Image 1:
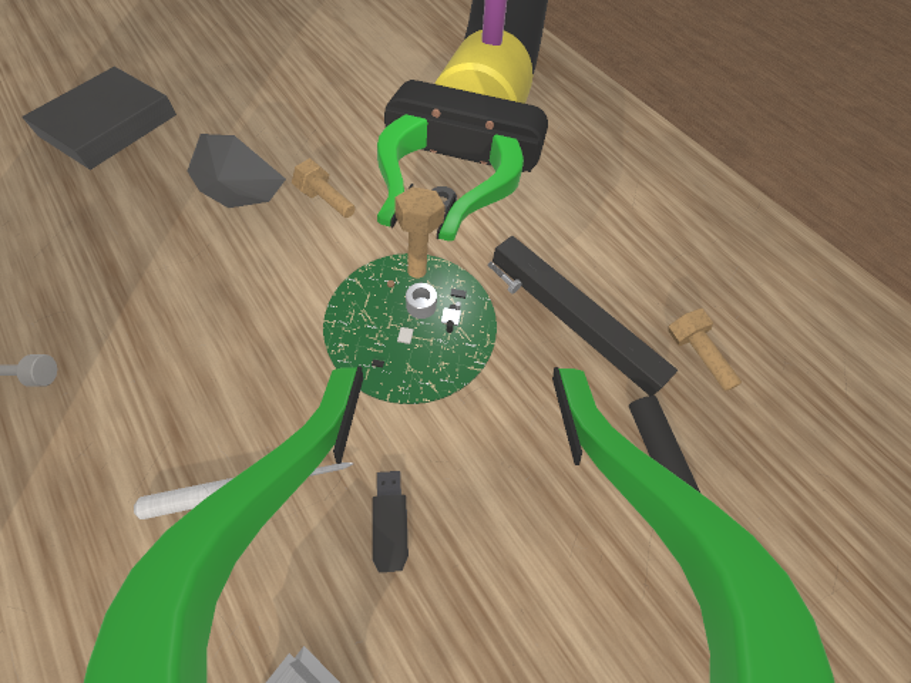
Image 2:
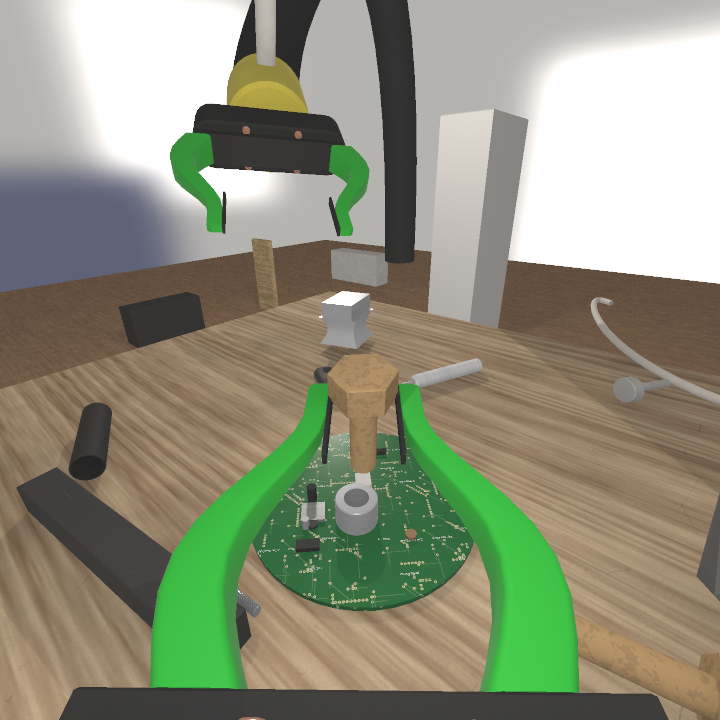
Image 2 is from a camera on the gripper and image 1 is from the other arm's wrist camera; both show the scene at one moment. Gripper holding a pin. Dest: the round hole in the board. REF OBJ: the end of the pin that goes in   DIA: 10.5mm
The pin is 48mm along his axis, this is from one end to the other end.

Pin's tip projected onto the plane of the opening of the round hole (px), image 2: (363, 500)
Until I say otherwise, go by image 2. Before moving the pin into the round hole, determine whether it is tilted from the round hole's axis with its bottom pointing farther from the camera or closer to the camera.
Farther
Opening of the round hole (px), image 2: (356, 497)
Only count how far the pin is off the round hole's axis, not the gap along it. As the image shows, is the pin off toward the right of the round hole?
Yes
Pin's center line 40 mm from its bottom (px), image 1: (419, 214)
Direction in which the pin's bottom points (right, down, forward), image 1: [-0.09, 0.61, 0.78]
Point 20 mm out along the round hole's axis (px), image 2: (355, 461)
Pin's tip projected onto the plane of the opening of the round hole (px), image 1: (417, 291)
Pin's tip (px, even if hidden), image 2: (363, 464)
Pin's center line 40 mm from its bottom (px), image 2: (363, 389)
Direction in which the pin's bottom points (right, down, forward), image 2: [0.00, 0.82, 0.57]
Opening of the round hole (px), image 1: (421, 295)
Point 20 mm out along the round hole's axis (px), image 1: (421, 275)
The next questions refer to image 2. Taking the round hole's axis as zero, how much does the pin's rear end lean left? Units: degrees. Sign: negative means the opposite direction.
0
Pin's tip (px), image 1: (416, 272)
